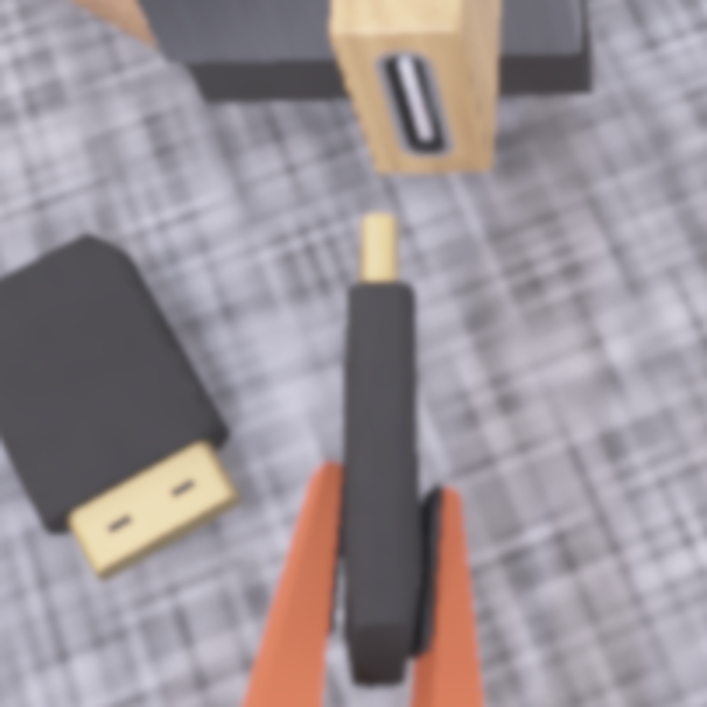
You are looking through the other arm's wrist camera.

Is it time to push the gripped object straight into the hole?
No. Swing the gripped object's back end 4° left, pivoting on its tip. Turn it 12° counterclockwise, as seen from its back end. Move the gripped object 3.4 mm right and 1.7 mm closer to the camera. Then slide it straight in.
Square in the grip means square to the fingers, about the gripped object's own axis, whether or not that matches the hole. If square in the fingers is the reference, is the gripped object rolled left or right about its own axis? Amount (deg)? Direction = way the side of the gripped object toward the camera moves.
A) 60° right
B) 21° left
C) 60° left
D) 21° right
B
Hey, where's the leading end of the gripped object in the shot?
[377, 259]
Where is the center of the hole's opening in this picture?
[415, 106]
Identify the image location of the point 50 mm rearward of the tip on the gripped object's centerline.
[381, 648]
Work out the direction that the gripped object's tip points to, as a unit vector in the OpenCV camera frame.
[-0.10, -0.87, 0.48]
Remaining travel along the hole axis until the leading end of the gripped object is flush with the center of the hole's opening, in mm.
21.8 mm
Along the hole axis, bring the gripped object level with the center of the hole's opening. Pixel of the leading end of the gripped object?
[388, 111]
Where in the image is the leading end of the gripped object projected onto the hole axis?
[405, 254]
